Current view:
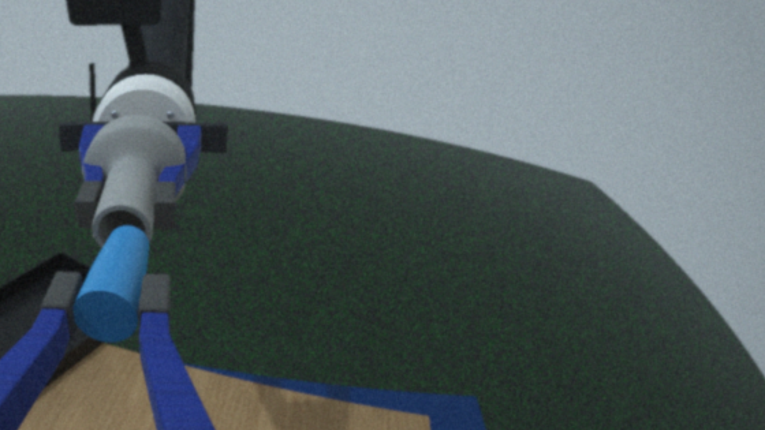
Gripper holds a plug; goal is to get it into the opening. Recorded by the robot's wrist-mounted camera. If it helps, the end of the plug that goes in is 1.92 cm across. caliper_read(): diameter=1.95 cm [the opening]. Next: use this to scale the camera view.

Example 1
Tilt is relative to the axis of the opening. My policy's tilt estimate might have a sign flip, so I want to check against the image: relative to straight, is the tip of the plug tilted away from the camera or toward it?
The tip is tilted away from the camera.

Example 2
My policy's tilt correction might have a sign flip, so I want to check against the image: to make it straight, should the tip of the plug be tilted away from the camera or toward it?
The tip should be tilted toward the camera.

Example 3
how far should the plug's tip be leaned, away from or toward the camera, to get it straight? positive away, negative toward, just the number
-3°

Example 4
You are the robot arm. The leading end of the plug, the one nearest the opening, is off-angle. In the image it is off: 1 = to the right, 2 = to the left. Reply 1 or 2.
1

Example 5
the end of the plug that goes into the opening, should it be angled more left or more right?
left

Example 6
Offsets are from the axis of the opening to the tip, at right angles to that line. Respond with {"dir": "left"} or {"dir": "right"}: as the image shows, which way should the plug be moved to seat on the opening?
{"dir": "left"}

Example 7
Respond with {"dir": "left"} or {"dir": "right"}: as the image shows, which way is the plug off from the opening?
{"dir": "right"}

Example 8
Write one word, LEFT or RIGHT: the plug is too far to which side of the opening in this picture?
RIGHT
